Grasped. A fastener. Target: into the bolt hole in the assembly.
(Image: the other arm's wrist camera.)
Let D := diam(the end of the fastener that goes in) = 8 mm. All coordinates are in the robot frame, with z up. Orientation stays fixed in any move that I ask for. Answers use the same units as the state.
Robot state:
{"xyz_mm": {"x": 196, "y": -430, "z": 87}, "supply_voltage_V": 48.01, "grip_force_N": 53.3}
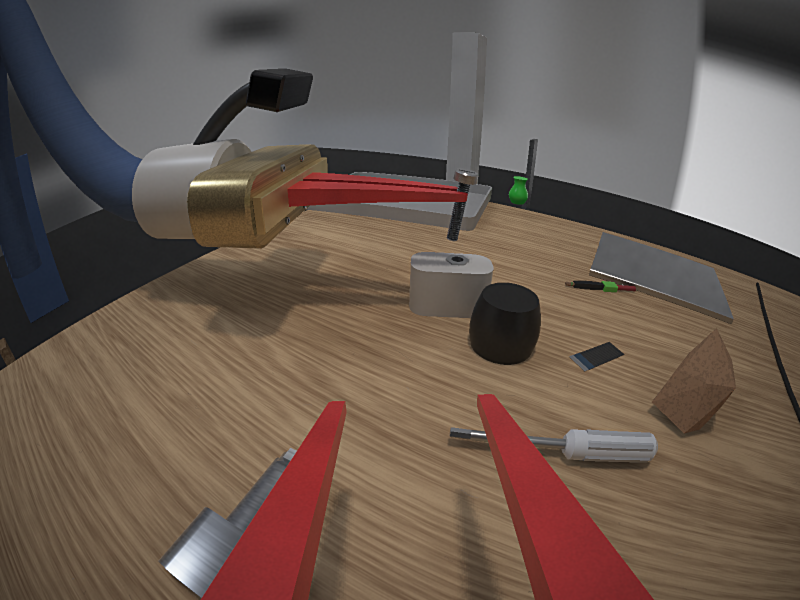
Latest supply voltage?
48.01 V
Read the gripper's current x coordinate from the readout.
196 mm
